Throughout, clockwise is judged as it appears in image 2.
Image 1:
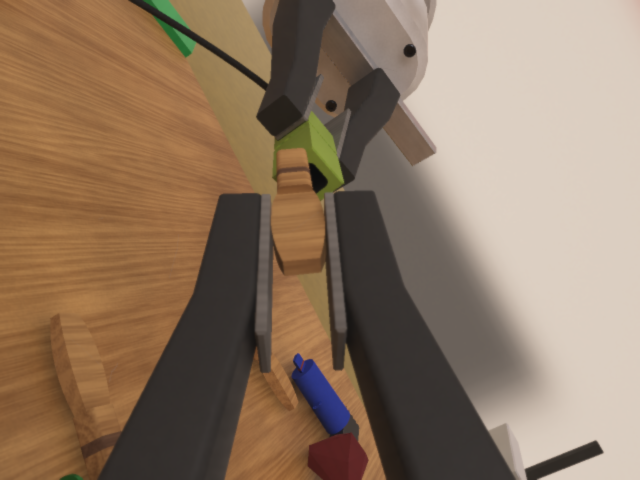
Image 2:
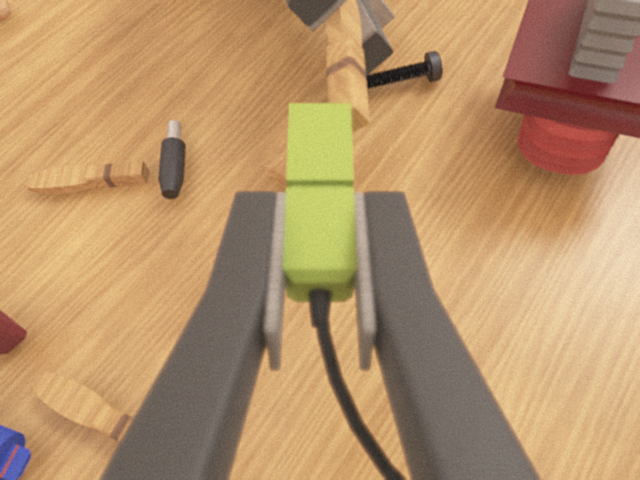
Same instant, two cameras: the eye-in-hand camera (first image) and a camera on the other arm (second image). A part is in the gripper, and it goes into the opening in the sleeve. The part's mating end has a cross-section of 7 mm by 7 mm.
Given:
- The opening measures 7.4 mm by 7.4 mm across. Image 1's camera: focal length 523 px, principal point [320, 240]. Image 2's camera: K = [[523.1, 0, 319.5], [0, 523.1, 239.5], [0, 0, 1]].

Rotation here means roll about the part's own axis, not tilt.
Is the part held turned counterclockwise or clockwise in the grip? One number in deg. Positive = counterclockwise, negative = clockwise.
-4
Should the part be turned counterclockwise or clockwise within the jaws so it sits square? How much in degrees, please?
counterclockwise, 4°
